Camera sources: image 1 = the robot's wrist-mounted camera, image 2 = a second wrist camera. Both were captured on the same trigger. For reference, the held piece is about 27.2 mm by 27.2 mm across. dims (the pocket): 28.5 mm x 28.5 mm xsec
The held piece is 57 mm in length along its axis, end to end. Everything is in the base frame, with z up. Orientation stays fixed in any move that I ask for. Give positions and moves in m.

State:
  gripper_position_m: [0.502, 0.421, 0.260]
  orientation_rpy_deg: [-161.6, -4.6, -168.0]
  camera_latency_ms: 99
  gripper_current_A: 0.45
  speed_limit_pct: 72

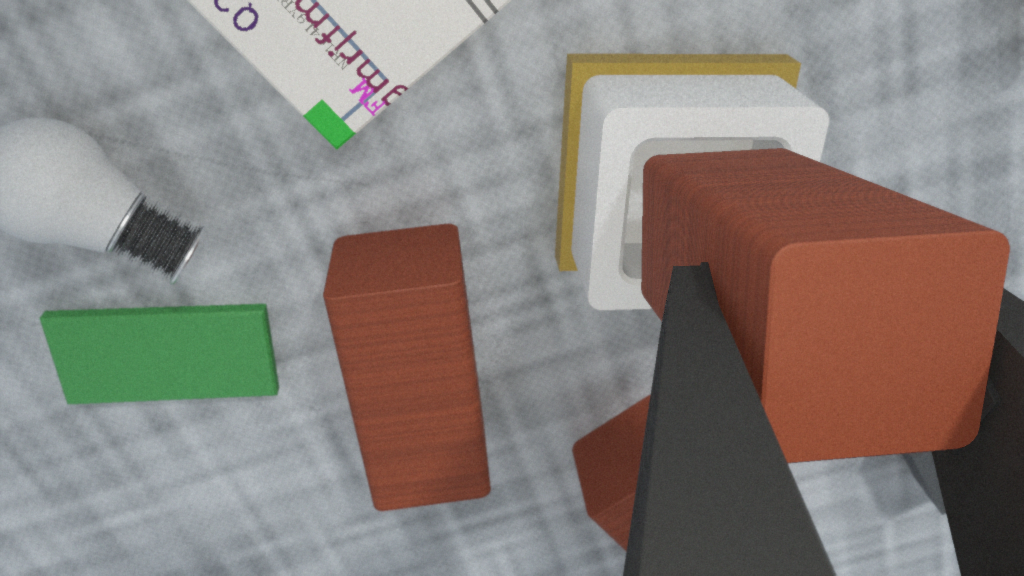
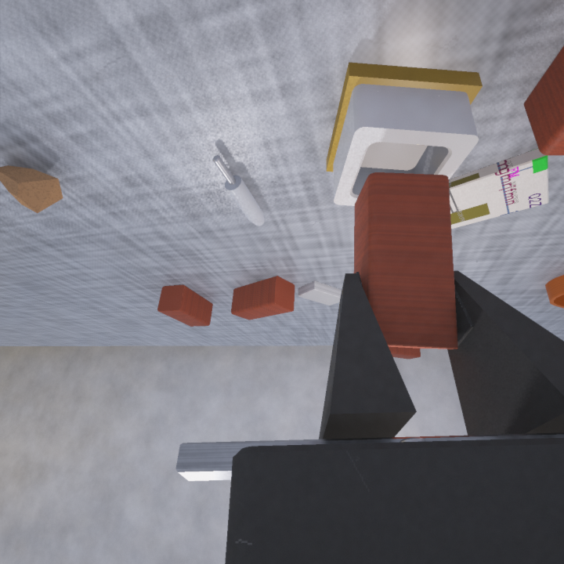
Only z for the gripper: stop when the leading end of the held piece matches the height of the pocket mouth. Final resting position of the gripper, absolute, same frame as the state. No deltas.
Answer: [0.502, 0.421, 0.253]
